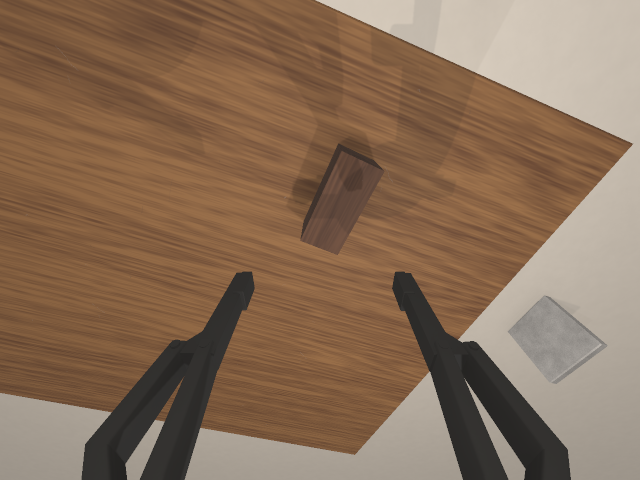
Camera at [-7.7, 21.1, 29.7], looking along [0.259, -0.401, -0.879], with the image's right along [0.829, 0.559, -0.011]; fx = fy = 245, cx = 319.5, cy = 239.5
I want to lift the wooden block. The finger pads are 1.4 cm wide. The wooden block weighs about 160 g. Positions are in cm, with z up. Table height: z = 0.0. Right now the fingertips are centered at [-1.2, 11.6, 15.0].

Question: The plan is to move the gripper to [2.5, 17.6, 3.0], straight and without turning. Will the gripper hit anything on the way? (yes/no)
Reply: yes
